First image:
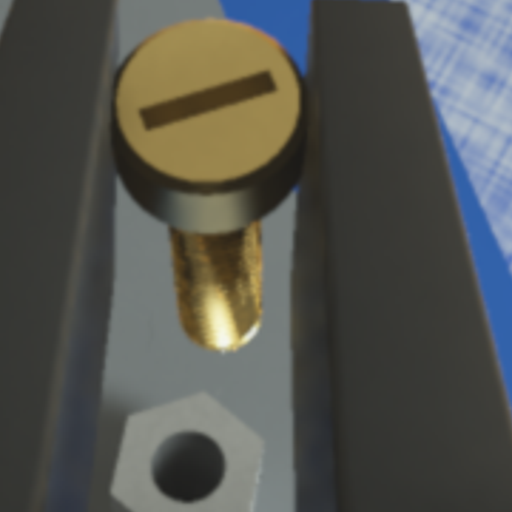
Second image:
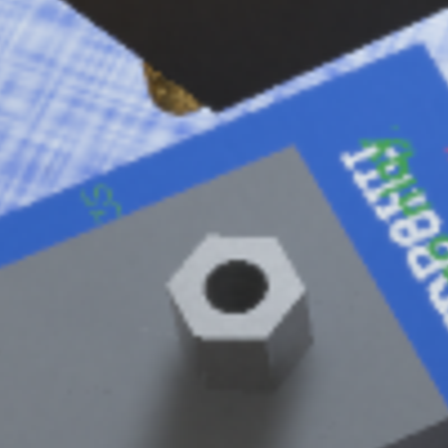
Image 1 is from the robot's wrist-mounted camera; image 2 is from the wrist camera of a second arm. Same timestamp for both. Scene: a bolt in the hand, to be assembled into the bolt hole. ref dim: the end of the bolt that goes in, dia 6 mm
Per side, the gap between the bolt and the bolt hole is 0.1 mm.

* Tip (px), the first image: (219,313)
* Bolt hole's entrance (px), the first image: (188,466)
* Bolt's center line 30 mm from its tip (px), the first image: (209,111)
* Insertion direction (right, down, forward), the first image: [-0.12, 0.49, 0.86]
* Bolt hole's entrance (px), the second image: (235,287)
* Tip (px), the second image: (181,89)
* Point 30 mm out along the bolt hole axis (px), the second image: (200,98)
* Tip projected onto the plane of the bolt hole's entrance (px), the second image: (217,273)
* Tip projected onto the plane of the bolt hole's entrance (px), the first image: (210,447)
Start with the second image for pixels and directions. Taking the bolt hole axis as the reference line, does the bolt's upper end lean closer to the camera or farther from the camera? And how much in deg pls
Unclear from this view: somewhere between 20° closer and 10° farther. I'd look again from closer, or from another side.
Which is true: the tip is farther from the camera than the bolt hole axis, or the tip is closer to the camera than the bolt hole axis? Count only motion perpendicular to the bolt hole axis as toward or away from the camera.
Farther
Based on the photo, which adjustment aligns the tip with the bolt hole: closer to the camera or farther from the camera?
Closer
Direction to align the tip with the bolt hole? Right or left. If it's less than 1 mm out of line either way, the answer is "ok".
Right
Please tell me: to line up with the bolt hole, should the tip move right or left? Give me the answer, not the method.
Right
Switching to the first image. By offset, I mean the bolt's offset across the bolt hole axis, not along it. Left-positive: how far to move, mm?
1.8 mm
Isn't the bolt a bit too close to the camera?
No
